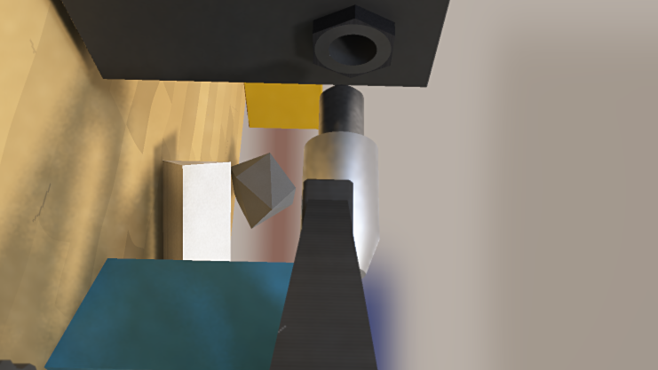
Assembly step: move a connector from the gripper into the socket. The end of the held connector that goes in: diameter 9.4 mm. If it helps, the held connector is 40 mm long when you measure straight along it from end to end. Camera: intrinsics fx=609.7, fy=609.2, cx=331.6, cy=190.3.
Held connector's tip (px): (341, 93)
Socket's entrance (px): (352, 50)
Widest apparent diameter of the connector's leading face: 31 px
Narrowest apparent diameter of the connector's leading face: 18 px
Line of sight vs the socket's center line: 51°
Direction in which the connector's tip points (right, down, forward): [0.02, -0.90, 0.44]
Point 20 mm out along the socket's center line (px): (352, 133)
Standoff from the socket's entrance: 5.5 mm

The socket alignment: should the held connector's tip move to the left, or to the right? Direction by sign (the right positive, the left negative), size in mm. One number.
2.2

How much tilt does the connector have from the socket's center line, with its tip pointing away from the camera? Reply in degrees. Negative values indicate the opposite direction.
0

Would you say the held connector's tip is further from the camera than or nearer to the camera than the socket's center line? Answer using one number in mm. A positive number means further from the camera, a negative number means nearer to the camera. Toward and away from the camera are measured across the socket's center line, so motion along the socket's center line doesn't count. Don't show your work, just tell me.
7.5

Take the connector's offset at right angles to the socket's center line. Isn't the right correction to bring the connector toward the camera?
Yes
